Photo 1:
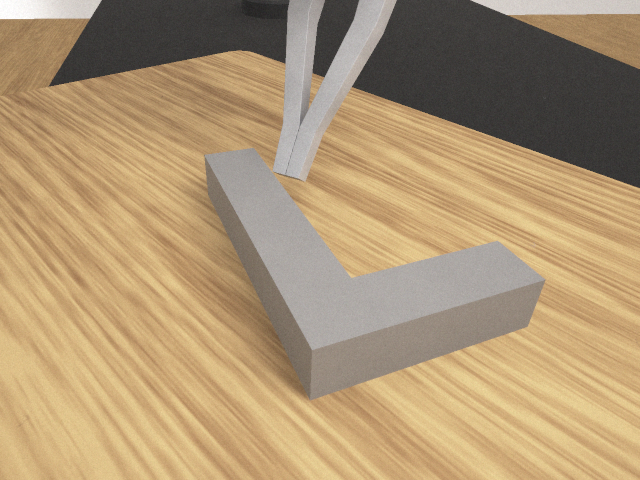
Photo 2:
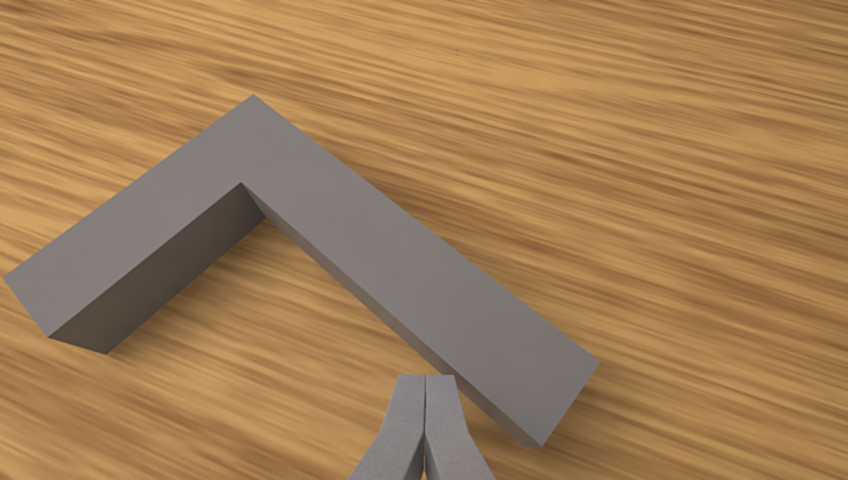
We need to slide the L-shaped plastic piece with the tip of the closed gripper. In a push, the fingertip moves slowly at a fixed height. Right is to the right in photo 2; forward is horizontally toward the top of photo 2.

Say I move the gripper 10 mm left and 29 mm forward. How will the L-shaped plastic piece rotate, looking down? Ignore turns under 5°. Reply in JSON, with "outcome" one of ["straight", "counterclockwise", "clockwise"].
{"outcome": "counterclockwise"}

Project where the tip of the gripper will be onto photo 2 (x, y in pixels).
(393, 290)
